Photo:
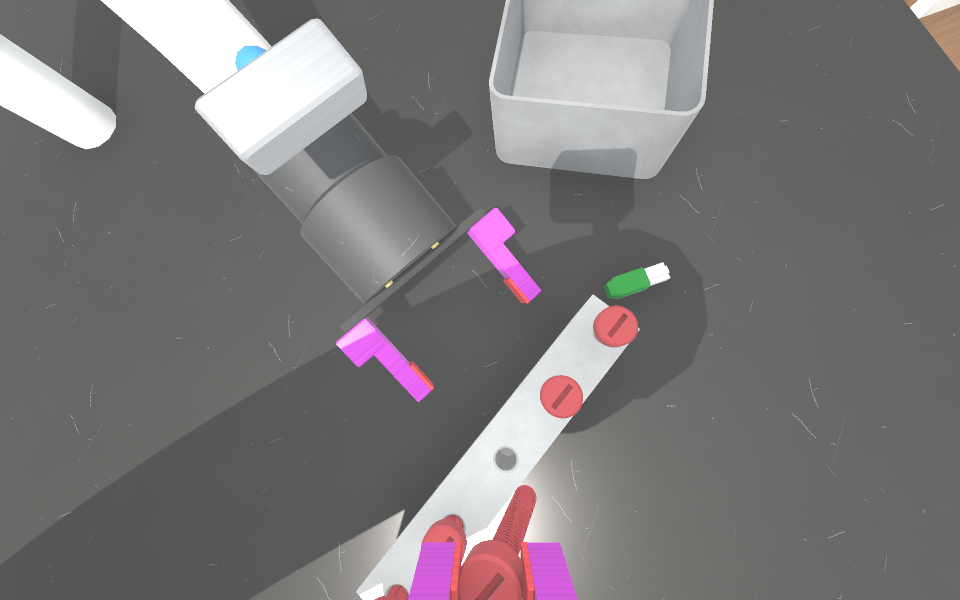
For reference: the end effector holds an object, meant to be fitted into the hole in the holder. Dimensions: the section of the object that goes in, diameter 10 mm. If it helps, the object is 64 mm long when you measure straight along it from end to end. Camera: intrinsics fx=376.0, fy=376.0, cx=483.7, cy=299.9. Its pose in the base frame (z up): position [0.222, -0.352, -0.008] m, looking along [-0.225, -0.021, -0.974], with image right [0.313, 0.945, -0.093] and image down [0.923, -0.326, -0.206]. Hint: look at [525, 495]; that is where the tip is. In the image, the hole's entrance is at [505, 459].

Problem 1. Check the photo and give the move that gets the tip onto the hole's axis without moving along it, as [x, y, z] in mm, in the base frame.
[-13.5, -5.5, 0.0]
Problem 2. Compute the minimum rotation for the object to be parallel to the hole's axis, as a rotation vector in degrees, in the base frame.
[-12, -3, 0]
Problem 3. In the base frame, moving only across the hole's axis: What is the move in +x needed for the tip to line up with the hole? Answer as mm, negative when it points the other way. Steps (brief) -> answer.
Move right ≈ -9.5 mm, along [0.31, 0.95, 0.00]
Move down in the image ≈ -11.1 mm, along [0.95, -0.31, 0.00]
x: -9.5 × 0.31 + -11.1 × 0.95 = -13.5 mm
Final answer: -13.5
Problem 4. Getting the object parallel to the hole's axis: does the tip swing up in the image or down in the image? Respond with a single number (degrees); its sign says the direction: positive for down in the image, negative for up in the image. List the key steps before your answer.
Tip at [525, 495]
50 mm back along its center line: [499, 561]
If it were straight, that would be at [528, 543]
The difference has a component of 21.3 px down in the image
At about 3.54 px/mm, that's 21.3 / 3.54 = 6.0 mm
Its back end leans asin(6.0 / 50) = 7° that way, so its tip points up in the image
Final answer: +7
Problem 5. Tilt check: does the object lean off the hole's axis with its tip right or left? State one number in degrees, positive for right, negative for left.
+11
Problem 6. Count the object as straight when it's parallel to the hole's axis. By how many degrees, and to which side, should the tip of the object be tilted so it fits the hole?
11° to the left
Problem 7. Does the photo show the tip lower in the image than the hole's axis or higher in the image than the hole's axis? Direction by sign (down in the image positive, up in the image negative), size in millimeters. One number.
+11.1
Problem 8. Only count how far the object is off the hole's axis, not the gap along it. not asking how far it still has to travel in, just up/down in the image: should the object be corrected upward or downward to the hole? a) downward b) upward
b
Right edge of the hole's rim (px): [516, 459]
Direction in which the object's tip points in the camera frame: [0.27, 0.08, 0.96]
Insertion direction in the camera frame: [0.09, 0.21, 0.97]
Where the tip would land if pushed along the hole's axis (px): [525, 483]
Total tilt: 13°
